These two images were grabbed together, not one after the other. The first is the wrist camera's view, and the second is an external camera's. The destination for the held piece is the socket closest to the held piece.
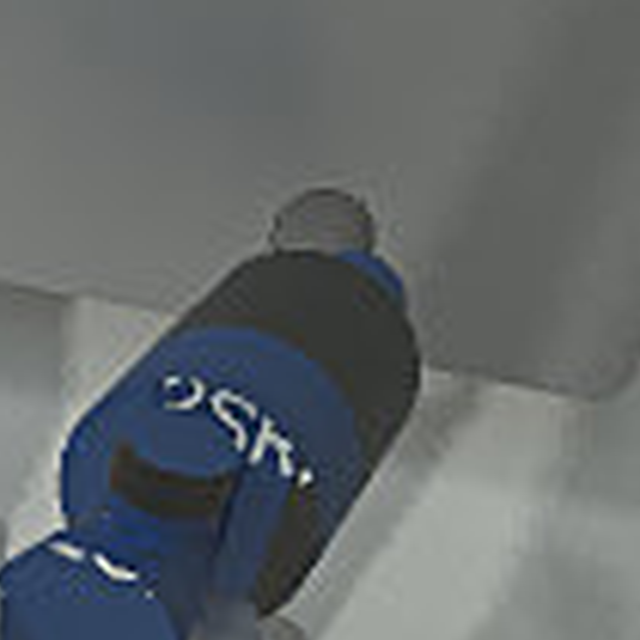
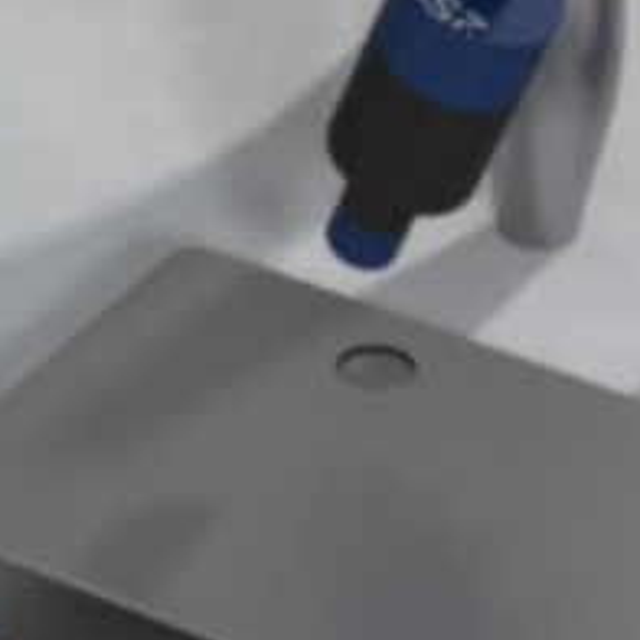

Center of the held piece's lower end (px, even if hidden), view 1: (356, 298)
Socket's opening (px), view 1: (324, 237)
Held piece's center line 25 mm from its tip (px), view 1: (293, 376)
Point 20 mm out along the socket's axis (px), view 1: (335, 306)
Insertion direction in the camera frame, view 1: [-0.02, -0.47, 0.88]
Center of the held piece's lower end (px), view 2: (360, 243)
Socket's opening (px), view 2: (375, 367)
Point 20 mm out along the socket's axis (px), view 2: (378, 266)
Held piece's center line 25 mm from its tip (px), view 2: (412, 135)
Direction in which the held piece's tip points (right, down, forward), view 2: [-0.33, 0.58, 0.75]
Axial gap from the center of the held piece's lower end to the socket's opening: 26.8 mm
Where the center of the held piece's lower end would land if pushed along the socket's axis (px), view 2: (357, 380)
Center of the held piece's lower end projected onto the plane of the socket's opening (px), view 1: (339, 205)

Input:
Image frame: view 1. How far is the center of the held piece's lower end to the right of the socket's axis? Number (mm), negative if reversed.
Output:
2.6

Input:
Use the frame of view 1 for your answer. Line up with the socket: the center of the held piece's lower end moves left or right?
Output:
Left

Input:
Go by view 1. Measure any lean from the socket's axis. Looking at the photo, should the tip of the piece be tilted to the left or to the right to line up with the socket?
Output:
To the left.

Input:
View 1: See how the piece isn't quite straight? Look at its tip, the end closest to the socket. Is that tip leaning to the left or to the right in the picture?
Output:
Right

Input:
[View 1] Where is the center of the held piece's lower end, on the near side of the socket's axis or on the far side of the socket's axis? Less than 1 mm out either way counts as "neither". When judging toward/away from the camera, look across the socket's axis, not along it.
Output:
Near side

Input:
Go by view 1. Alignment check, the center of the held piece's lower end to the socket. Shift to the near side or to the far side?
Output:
Far side

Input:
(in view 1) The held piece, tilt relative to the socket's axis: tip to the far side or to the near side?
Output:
Far side
